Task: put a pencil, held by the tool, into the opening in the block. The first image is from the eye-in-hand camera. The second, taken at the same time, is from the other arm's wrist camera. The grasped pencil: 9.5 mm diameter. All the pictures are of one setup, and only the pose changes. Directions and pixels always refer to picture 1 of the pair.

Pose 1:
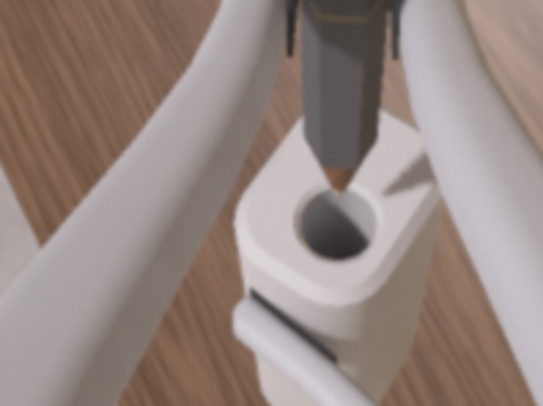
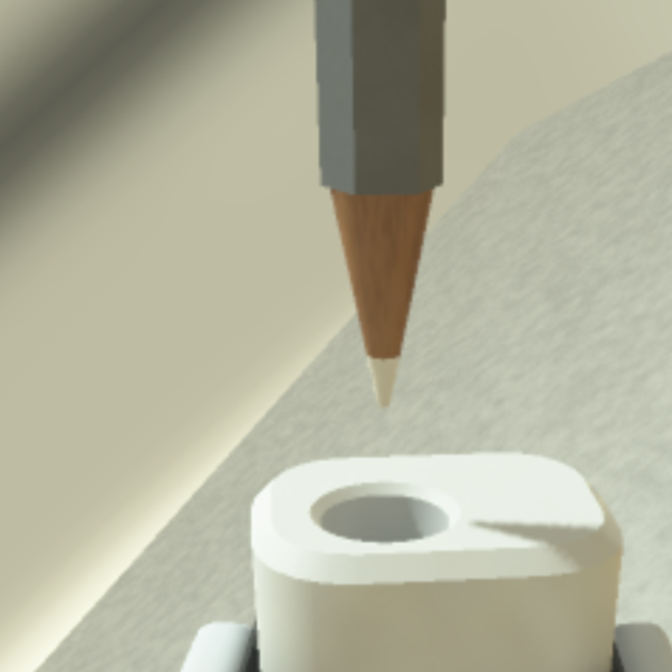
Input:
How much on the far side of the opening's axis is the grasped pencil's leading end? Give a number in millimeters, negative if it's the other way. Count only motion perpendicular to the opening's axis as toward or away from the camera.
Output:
0.0
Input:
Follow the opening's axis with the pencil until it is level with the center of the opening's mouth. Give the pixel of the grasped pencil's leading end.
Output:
[338, 221]
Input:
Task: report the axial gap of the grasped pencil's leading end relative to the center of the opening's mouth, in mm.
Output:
9.6 mm

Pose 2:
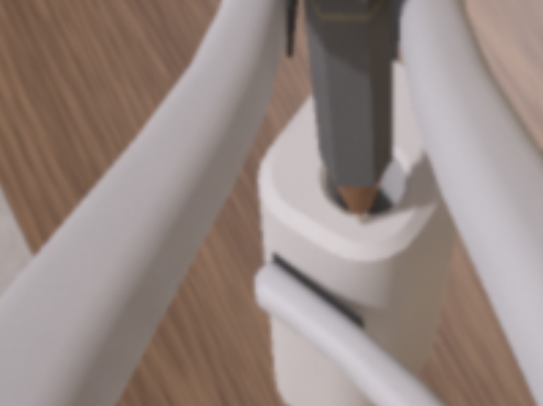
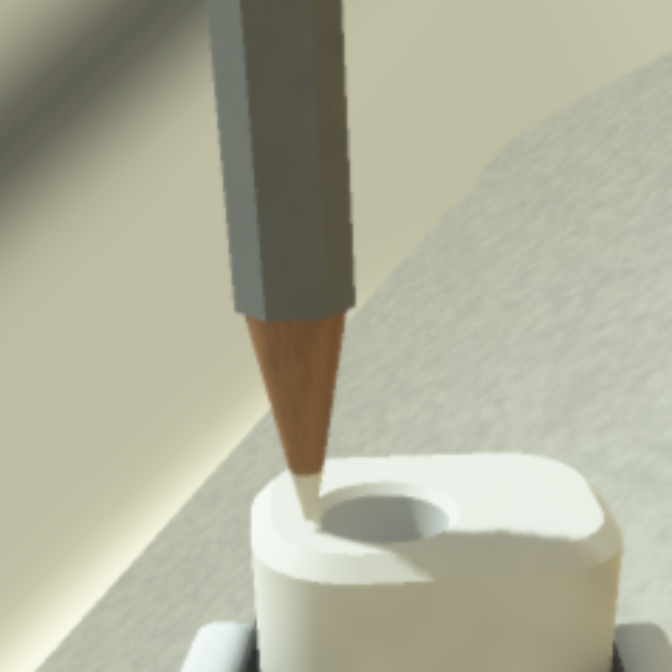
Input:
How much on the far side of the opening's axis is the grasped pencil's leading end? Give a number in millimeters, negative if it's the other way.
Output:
-7.5
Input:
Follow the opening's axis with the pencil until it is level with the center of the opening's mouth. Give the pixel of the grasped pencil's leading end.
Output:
[360, 223]
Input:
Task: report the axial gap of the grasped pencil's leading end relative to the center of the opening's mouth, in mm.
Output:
0.9 mm

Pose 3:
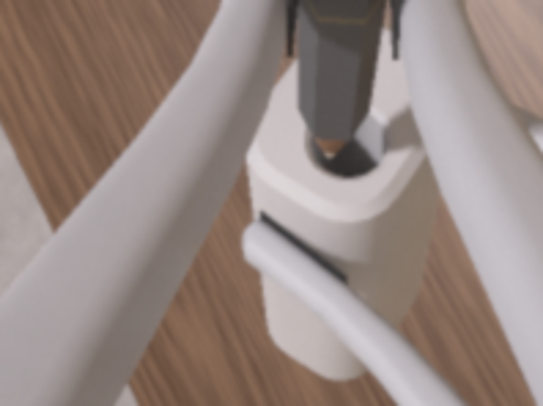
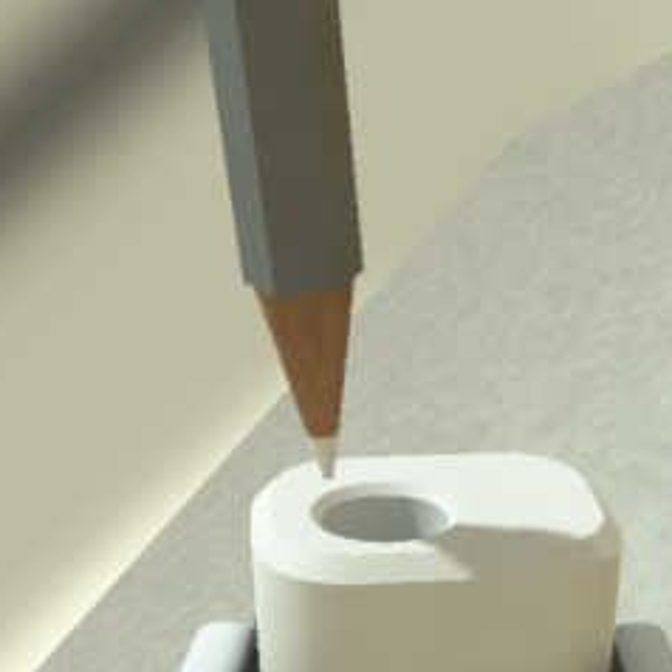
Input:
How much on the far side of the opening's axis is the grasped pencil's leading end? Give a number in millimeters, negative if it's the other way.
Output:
-4.1
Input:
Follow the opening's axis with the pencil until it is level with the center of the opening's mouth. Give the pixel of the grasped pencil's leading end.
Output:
[329, 164]
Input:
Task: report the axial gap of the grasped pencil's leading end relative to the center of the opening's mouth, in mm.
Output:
3.2 mm

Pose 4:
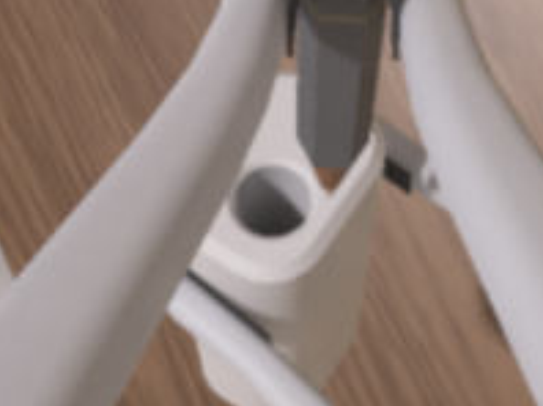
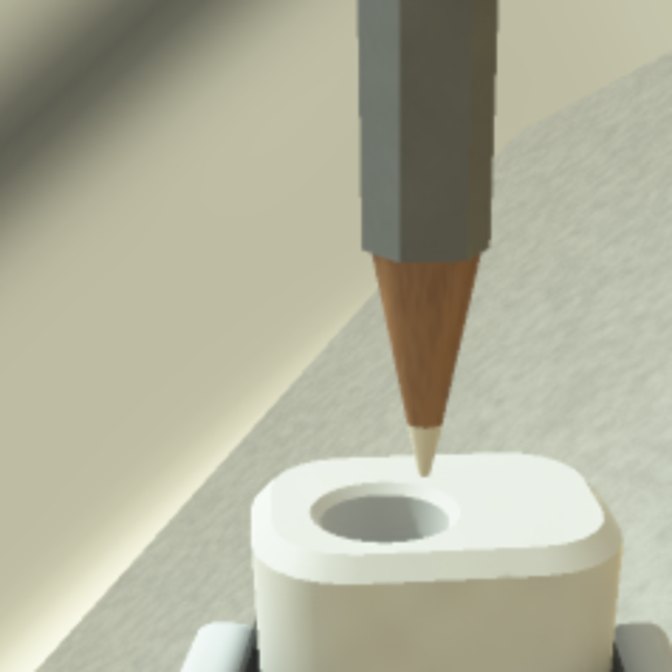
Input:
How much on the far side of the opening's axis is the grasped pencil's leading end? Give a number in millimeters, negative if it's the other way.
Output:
-2.2
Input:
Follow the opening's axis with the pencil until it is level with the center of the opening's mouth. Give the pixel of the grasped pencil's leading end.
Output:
[327, 213]
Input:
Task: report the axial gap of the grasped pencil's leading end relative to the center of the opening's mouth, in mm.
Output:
6.5 mm

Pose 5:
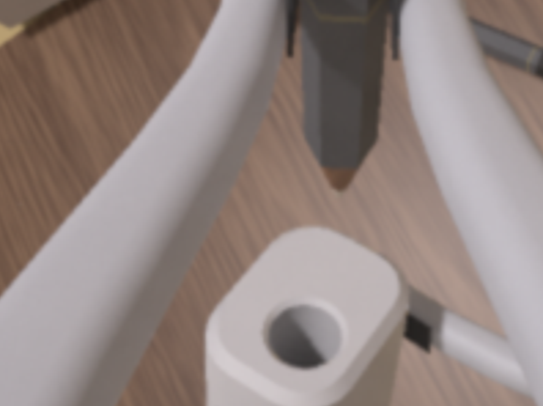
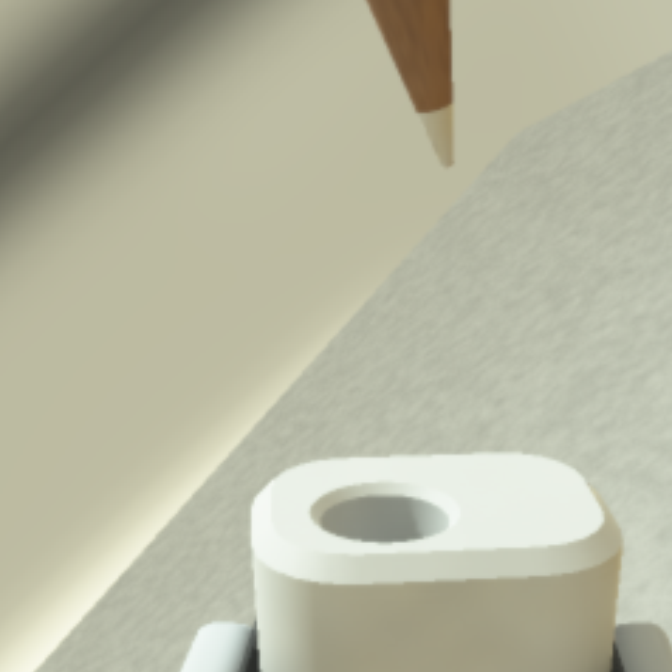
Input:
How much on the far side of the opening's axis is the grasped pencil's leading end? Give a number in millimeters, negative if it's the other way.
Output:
4.0
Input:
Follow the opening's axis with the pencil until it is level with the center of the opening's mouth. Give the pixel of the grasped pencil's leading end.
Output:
[327, 312]
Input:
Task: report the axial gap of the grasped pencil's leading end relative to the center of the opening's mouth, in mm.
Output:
28.7 mm

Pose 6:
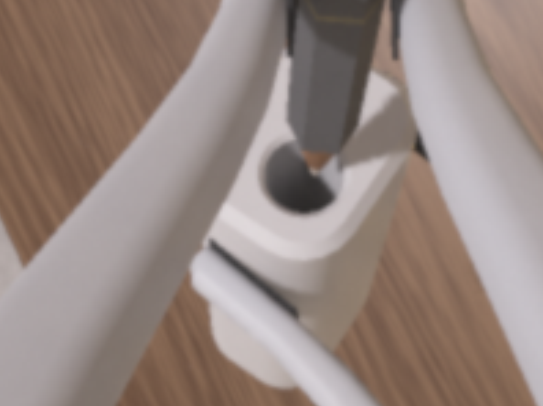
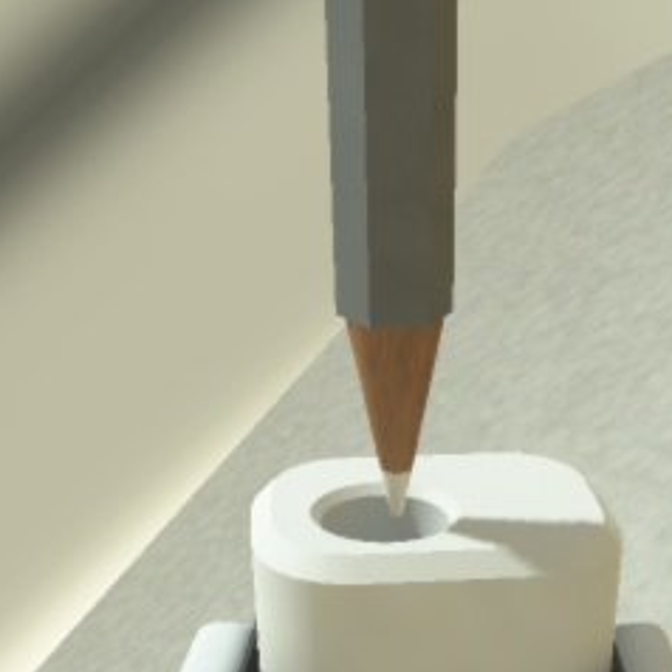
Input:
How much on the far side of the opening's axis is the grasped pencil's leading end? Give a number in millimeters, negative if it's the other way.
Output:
0.3
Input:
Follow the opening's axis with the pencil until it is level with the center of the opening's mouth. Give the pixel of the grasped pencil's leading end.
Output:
[315, 172]
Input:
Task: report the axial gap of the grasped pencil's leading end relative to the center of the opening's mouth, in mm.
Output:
0.2 mm
